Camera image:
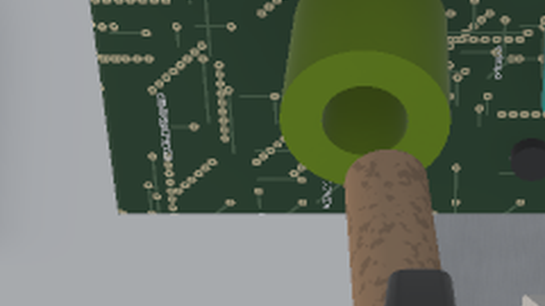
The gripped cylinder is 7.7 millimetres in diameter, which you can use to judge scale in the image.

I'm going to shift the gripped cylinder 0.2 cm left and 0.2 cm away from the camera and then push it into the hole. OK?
Not yet. Tilt the gripped cylinder's rear end 6° left, pivoting on its tip. Then make that move, and guide it straight in.
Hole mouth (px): (365, 121)
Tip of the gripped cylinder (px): (385, 182)
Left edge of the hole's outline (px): (321, 119)
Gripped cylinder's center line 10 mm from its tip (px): (394, 260)
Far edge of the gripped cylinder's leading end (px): (384, 214)
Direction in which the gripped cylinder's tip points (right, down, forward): [-0.10, -0.45, 0.89]
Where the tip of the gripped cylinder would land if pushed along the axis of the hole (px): (388, 106)
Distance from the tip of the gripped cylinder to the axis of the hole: 0.3 cm
